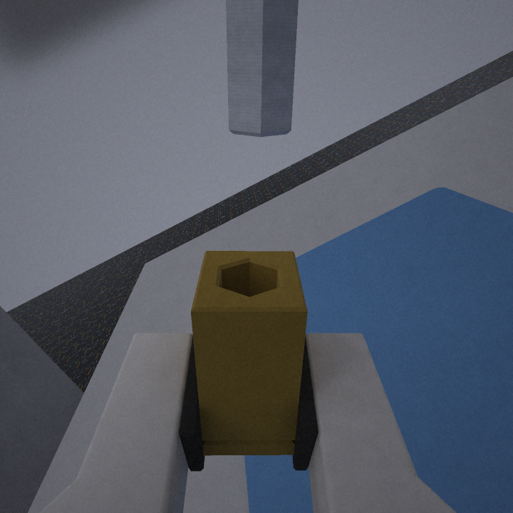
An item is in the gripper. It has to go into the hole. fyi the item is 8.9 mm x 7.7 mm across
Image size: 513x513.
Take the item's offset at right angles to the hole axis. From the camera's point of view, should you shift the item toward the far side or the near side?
The near side
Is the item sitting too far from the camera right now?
Yes
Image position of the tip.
x=259, y=131
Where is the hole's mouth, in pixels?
x=249, y=275
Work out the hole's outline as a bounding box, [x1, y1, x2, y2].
[219, 260, 279, 293]
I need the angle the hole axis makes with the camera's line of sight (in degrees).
59
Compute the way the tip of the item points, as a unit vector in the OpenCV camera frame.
[-0.01, 0.88, 0.48]
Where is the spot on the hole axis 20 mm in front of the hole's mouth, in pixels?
x=250, y=125
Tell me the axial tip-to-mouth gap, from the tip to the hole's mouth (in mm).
18
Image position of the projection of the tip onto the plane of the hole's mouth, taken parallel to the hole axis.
x=257, y=257
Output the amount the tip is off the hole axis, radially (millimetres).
6
